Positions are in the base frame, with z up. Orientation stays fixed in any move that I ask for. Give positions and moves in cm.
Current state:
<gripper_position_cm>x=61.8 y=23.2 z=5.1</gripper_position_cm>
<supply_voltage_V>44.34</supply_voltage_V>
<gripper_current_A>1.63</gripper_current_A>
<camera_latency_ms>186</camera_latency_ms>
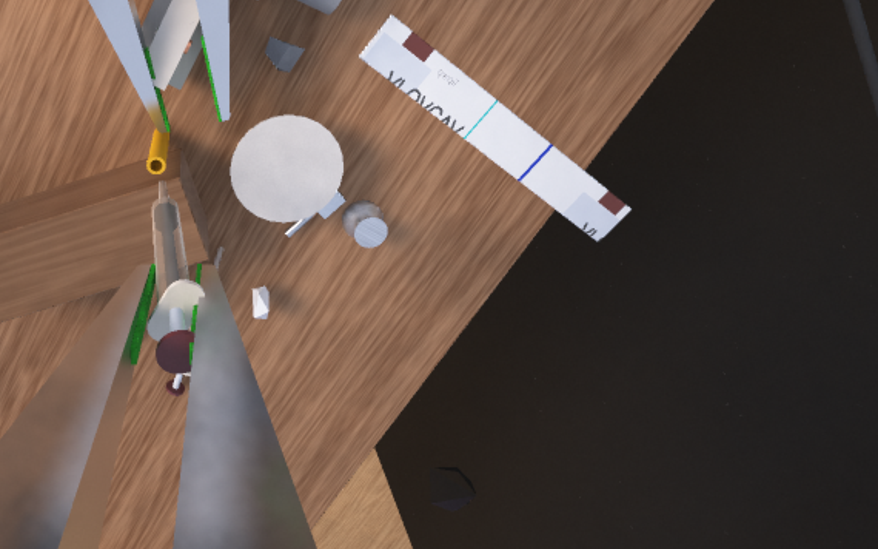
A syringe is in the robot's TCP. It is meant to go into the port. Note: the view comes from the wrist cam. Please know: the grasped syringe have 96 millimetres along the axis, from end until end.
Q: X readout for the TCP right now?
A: 61.8
